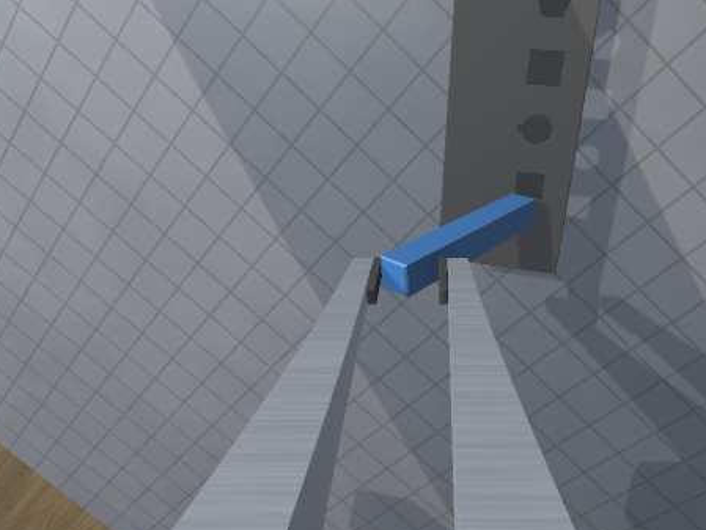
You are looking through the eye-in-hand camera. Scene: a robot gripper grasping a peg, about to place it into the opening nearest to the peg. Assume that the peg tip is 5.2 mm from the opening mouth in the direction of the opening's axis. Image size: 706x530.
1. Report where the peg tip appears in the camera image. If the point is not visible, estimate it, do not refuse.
(523, 208)

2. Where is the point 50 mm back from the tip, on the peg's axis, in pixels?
(430, 257)

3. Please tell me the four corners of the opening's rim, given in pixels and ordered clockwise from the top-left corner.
(517, 171), (545, 174), (541, 201), (513, 197)

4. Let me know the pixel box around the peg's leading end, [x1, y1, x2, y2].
[512, 194, 534, 222]

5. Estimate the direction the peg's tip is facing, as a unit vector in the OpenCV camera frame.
[0.63, -0.32, 0.70]

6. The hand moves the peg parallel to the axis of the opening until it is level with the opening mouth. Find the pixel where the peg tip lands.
(524, 203)

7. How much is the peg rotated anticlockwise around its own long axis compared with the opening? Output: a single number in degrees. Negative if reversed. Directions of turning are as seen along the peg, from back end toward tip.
+3

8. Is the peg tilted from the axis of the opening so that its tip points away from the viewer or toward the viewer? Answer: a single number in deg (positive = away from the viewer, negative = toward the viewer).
-4

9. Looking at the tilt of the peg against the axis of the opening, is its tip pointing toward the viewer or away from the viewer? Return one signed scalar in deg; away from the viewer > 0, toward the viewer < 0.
-4

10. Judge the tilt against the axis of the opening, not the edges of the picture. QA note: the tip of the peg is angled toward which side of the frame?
Right

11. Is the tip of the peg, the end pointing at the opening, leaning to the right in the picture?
Yes

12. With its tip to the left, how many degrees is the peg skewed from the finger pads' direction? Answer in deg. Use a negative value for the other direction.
-39

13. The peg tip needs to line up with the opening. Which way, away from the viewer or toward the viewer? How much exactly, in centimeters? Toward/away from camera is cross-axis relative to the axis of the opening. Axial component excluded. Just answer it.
toward, 0.66 cm

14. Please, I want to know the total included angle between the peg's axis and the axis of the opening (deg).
28°
